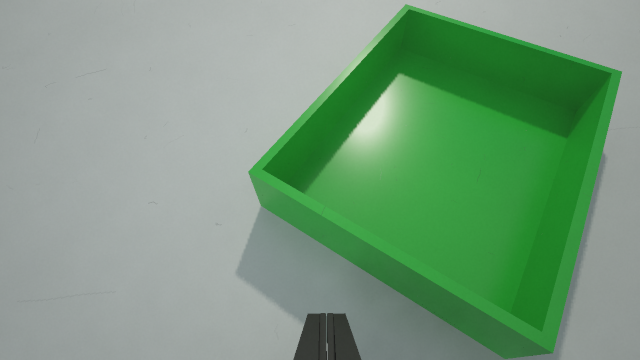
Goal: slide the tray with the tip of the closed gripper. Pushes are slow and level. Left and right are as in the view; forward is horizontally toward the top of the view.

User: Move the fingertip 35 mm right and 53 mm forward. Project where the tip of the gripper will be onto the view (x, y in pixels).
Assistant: [408, 189]

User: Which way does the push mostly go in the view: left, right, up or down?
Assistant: up

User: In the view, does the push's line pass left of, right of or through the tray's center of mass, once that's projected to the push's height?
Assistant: Through it

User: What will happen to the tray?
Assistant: It slides along with almost no turn.

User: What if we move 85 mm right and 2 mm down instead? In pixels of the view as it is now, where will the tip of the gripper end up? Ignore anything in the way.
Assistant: [578, 326]
